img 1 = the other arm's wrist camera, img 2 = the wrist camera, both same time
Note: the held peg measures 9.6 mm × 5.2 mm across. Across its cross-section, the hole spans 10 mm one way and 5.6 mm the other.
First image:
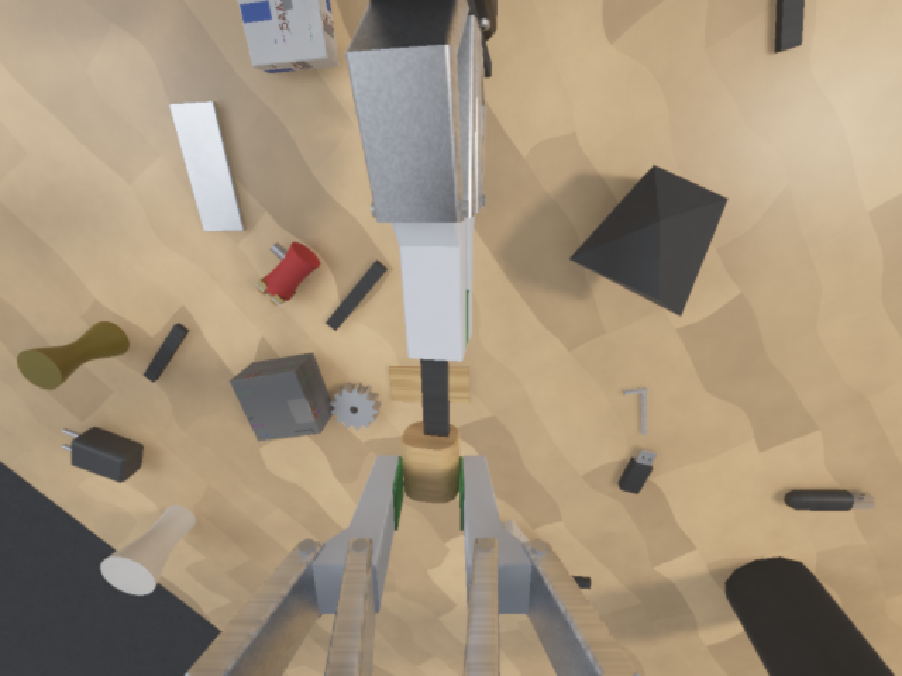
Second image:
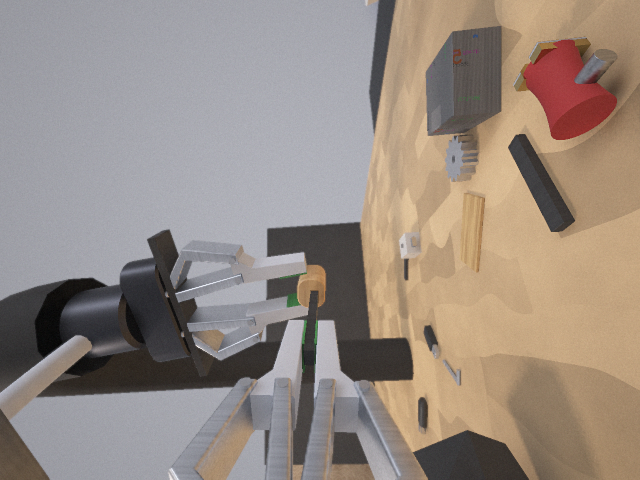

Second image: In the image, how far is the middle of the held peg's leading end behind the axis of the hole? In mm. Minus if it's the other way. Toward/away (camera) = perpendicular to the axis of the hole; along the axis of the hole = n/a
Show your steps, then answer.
The second image: tip at [314, 296], hole at [314, 296]
The first image: tip at [436, 431], hole at [437, 431]
Let g be the gap along the axis, d the offset away from the second image's camera, and s the offset to the right in the second image
s ≈ -0.1 mm
In the second image it looks 0.0 mm out along the axis: 0.49 g + 0.87 d = 0.0
In the first image it looks 0.1 mm out along the axis: 0.82 g - 0.18 d + 0.55 s = 0.1
Solving: g = 0.2 mm, d = -0.1 mm
Final answer: -0.1
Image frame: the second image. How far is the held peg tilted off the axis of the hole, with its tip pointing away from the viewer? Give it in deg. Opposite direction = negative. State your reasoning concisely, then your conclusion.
If it were straight, the held peg would be seen about 29° from end-on
It's seen about 29° from end-on
Its back end leans 29 - 29 = 0°
Final answer: 0
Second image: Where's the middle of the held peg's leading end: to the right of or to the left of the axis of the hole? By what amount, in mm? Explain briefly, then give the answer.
Tip at [314, 296], hole at [314, 296]
Gap along the axis ≈ 0.2 mm
Pushed straight in, it lands at [314, 296]
Its miss has a component of 0.1 px to the left
Scale that way ≈ 1.41 px/mm
Offset = 0.1 / 1.41 = 0.1 mm
Final answer: 0.1 mm left
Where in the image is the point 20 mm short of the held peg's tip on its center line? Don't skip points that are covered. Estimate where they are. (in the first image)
[435, 387]
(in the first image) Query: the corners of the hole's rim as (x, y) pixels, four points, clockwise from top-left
[426, 426], [450, 428], [448, 436], [423, 434]
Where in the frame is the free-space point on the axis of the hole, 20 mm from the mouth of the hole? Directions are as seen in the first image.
[435, 387]
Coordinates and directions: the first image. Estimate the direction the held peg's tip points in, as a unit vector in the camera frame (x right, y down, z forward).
[0.01, 0.93, 0.37]
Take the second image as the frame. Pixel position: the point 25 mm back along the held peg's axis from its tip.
[312, 316]
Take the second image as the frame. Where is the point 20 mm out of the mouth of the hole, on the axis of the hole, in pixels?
[313, 312]
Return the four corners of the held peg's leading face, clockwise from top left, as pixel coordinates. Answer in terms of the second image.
[310, 290], [318, 290], [318, 302], [310, 302]
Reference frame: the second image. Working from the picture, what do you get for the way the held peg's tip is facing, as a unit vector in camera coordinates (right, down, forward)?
[0.02, -0.30, 0.95]
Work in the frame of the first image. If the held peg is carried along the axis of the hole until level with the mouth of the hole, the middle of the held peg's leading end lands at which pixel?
[436, 431]
